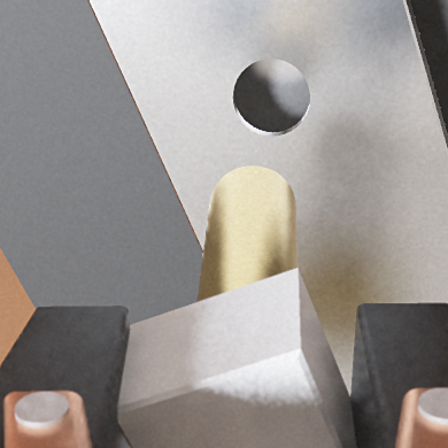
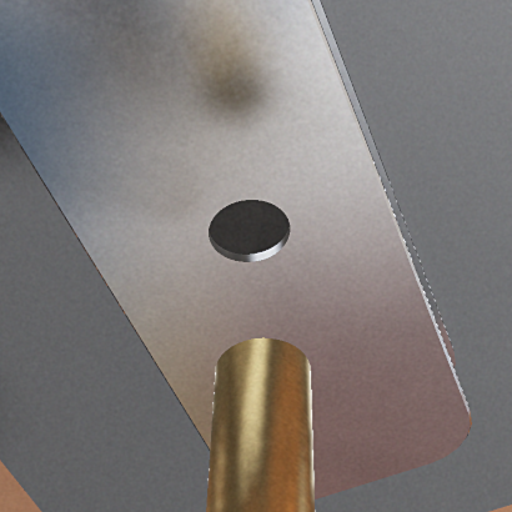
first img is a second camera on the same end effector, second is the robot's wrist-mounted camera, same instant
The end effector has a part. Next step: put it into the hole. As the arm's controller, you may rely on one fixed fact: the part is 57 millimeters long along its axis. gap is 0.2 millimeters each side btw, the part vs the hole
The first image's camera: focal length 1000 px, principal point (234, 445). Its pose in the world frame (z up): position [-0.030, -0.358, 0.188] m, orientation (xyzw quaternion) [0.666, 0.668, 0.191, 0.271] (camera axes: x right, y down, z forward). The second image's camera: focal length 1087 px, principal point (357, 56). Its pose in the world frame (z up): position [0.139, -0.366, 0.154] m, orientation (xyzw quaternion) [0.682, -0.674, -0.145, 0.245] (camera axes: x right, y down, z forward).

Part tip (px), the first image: (252, 207)
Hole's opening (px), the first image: (271, 98)
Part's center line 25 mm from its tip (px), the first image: (248, 295)
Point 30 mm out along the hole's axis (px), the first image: (254, 172)
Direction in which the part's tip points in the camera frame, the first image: [0.04, -0.62, 0.78]
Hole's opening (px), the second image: (249, 231)
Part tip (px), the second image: (263, 371)
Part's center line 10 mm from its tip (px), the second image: (261, 435)
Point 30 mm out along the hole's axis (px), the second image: (260, 381)
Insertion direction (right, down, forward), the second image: [-0.13, -0.53, 0.84]
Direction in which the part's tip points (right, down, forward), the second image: [-0.06, -0.53, 0.85]
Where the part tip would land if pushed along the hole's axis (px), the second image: (250, 210)
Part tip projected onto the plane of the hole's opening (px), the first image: (270, 124)
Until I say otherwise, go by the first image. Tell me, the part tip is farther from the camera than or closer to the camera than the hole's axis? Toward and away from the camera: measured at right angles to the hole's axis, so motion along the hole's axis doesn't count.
Farther
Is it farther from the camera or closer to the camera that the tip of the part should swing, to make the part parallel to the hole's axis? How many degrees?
0.8 degrees closer
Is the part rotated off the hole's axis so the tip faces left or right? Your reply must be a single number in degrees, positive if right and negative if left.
-4.1
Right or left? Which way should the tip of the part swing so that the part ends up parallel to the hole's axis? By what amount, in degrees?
4.1 degrees right
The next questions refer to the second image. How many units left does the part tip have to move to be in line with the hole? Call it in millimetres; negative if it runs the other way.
+0.4
